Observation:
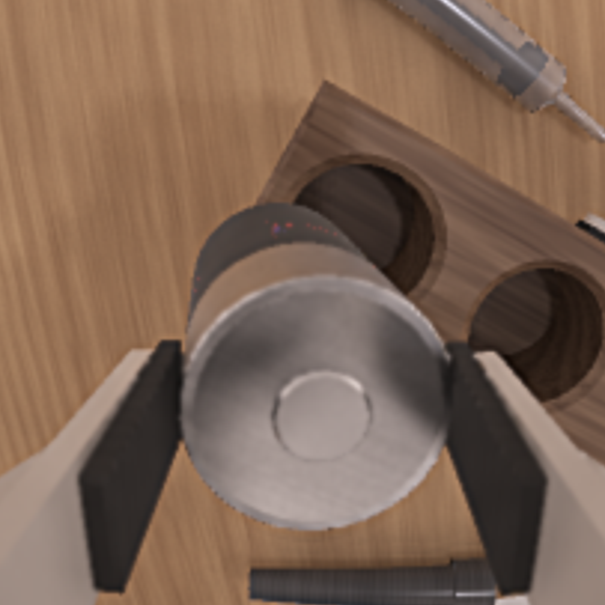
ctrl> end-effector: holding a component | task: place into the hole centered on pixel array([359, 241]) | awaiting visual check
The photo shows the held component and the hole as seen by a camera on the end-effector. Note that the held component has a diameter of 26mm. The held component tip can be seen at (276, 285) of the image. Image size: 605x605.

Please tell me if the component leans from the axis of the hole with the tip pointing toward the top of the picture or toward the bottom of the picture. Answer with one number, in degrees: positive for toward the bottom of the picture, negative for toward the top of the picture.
0.3

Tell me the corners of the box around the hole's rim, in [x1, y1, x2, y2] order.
[282, 165, 435, 315]

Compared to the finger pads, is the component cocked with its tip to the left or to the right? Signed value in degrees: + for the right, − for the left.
-7.5

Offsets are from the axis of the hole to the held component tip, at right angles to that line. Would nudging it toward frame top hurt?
No

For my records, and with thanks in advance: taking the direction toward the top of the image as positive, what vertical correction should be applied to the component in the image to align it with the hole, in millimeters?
+3.3 mm

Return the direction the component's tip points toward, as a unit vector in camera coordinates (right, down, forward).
[-0.14, -0.13, 0.98]

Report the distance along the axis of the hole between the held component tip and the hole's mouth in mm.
Unclear when looking along the axis: about 12 to 27 mm. A side view would help.

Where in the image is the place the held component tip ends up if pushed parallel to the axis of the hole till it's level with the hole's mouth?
(281, 260)

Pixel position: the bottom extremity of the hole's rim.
(358, 316)

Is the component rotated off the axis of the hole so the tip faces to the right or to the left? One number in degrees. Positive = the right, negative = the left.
-7.5

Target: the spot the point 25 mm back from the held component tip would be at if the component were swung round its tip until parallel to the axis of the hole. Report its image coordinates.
(266, 334)

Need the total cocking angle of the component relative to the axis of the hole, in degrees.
7.5°
